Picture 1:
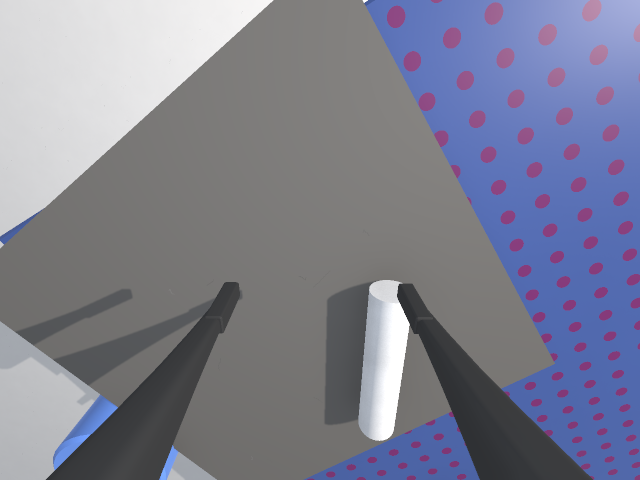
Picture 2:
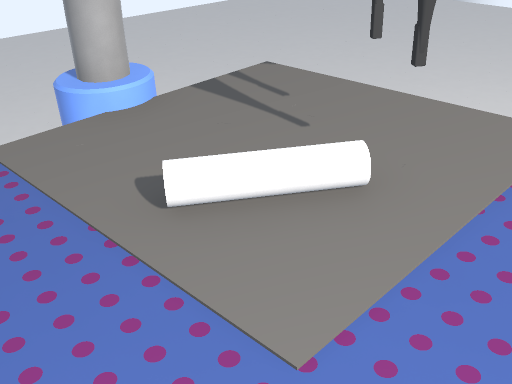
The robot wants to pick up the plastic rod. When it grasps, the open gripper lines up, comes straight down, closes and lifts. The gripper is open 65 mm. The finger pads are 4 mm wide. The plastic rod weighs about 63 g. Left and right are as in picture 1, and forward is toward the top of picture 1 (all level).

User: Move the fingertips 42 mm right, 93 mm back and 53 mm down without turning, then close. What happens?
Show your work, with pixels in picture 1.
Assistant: Open fingertips: (332, 364) and (424, 364)
Their height above the table: 15 mm
Way in: clear.
The fingers overlap it by 12 mm from their tips.
Width at the pads: 26 mm
Once gripped, the pads press on it about 10° from head-on.
Weight: about 63 g
Center of mass: (382, 364), 1 mm horizontally from the middle of where it's gripped
The pads can hold that.
Answer: It's held firmly, and lifts cleanly.

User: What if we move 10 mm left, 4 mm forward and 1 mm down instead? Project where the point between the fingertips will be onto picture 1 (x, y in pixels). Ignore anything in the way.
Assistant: (293, 280)

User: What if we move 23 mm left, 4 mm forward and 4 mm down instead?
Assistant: (263, 276)

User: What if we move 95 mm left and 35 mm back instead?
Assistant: (108, 356)

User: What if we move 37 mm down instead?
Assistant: (318, 252)
